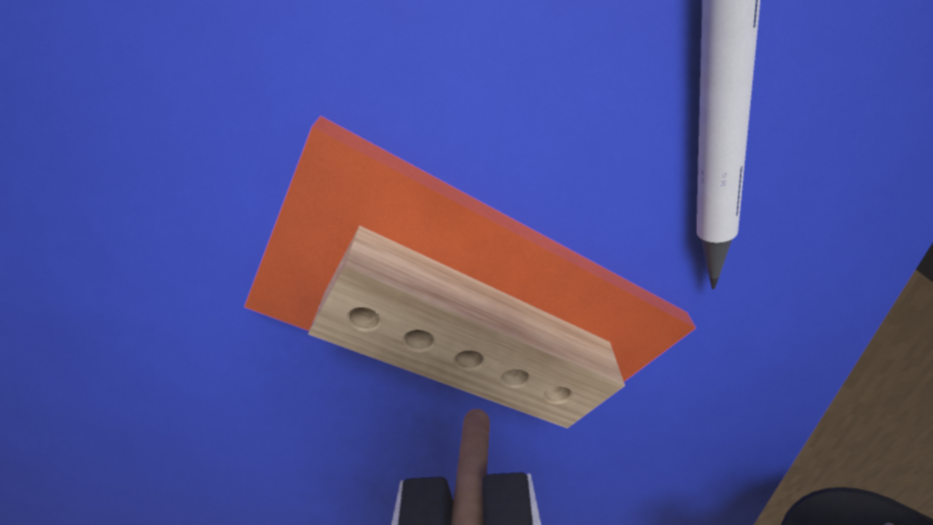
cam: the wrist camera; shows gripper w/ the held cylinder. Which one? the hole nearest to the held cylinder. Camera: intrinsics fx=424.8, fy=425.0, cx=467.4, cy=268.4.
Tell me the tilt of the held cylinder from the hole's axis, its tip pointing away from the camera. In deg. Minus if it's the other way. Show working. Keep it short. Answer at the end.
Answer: If it were straight, the held cylinder would be seen about 57° from end-on
It's seen about 48° from end-on
Its rear end leans 57 - 48 = 9° closer to the camera, so its tip points farther from the camera
So: 9
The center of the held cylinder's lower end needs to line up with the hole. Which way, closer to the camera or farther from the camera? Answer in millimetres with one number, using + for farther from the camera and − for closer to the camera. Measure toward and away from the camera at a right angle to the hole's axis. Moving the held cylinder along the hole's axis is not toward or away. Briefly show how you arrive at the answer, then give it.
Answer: Tip at (477, 412), hole at (469, 360)
Gap along the axis ≈ 22.0 mm
Pushed straight in, it lands at (476, 352)
Its miss has a component of 8.4 px closer to the camera
Scale that way ≈ 2.0 px/mm
Offset = 8.4 / 2.0 = 4.2 mm
So: 4.2
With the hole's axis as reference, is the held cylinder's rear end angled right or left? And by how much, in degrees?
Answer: 5 degrees left
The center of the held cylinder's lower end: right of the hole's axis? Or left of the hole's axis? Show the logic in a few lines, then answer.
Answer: Tip at (477, 412), hole at (469, 360)
Gap along the axis ≈ 22.0 mm
Pushed straight in, it lands at (476, 352)
Its miss has a component of 7.3 px right
Scale that way ≈ 3.05 px/mm
Offset = 7.3 / 3.05 = 2.4 mm
So: right
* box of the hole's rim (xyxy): [455, 351, 482, 369]
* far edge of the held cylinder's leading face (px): (477, 416)
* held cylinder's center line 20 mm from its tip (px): (471, 476)
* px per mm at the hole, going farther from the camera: 2.0
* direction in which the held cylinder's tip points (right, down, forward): [0.09, -0.49, 0.87]
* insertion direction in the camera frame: [0.00, -0.62, 0.78]
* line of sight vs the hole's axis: 51 degrees
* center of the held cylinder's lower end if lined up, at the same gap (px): (469, 420)
